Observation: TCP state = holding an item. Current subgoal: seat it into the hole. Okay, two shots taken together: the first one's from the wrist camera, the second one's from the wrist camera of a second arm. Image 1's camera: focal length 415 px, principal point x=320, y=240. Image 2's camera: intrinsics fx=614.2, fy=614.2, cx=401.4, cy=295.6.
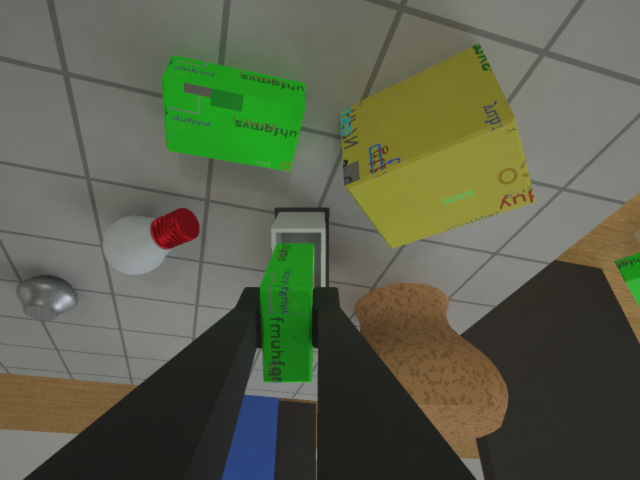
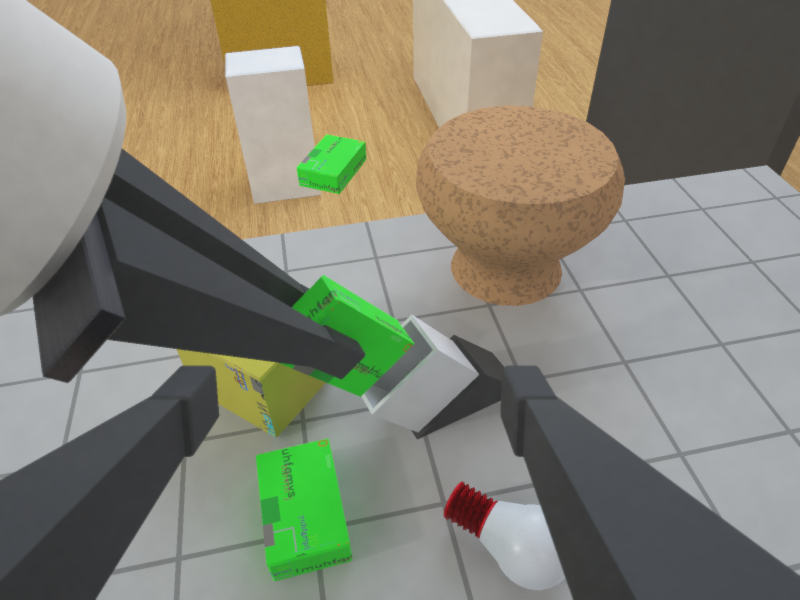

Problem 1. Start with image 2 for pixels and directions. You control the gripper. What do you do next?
It's lined up and straight, so slide it straight in.
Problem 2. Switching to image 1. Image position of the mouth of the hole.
x=298, y=272
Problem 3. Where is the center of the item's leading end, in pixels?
x=295, y=279
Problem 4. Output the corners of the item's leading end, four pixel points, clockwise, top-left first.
x=278, y=245, x=311, y=245, x=312, y=313, x=280, y=313
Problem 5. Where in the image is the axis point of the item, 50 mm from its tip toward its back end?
x=286, y=336
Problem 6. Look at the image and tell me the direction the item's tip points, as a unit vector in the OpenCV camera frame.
[0.00, -0.25, 0.97]
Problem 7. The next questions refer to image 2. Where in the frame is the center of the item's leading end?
x=380, y=358
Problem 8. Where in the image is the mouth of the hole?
x=392, y=363
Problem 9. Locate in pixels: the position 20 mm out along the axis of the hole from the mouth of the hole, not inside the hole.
x=364, y=349
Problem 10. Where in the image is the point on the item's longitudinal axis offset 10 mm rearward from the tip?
x=366, y=351
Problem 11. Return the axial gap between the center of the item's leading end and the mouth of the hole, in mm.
9.6 mm
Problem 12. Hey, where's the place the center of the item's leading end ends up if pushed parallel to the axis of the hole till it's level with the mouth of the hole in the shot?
x=392, y=365
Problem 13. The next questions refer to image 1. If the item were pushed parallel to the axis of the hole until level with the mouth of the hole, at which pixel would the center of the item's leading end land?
x=297, y=272
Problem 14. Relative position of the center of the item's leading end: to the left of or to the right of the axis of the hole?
left
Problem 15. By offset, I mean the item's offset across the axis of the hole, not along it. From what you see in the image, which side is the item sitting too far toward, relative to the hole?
The left
